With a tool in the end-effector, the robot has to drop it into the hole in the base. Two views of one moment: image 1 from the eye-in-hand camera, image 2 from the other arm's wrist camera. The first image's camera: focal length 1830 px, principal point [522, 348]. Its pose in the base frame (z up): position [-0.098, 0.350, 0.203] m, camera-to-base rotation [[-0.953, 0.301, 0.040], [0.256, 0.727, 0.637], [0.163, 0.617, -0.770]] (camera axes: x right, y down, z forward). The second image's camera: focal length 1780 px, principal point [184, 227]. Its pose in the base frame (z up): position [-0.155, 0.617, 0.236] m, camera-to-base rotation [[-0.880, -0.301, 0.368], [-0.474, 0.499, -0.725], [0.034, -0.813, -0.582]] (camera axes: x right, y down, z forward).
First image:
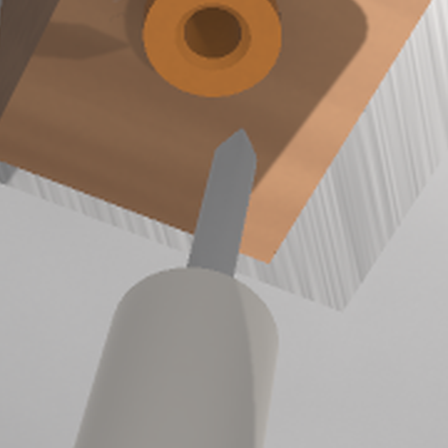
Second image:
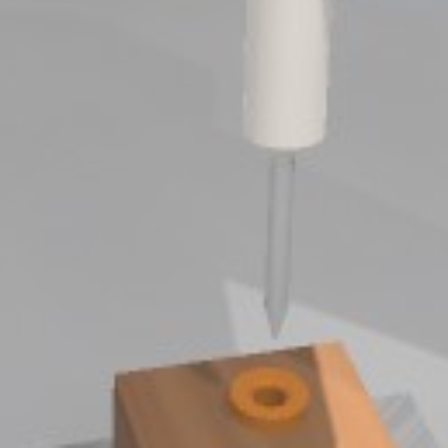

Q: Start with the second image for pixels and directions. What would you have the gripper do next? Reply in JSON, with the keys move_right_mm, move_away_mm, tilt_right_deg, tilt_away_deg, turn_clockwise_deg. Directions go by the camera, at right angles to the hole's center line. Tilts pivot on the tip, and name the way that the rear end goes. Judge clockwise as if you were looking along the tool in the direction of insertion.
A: {"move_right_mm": -0.1, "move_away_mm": 2.7, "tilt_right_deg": 2, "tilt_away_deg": -10, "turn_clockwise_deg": 0}
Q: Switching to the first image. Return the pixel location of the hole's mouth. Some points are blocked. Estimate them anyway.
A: [213, 37]
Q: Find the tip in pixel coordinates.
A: [241, 131]
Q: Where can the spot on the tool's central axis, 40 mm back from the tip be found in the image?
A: [181, 398]
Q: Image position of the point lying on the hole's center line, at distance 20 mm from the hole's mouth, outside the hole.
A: [221, 159]
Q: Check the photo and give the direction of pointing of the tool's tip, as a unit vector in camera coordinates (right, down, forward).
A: [-0.03, -0.54, 0.84]
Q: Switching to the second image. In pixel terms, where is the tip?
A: [274, 338]
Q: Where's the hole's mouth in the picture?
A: [269, 392]
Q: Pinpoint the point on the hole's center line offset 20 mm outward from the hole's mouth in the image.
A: [278, 288]
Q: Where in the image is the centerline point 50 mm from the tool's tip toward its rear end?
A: [288, 14]
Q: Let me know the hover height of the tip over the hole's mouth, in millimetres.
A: 13 mm
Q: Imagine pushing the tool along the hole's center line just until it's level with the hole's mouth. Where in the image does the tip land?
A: [269, 404]
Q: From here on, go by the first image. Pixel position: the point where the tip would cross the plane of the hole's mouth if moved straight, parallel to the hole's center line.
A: [235, 55]
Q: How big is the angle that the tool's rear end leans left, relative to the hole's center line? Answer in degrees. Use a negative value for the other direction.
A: 7.7
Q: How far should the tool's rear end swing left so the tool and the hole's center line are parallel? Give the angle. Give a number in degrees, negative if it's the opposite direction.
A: -7.7
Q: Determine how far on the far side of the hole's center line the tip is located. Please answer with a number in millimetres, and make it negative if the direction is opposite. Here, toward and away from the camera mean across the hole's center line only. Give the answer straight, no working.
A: 2
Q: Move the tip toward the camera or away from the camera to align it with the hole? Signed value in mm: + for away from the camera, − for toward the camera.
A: -2
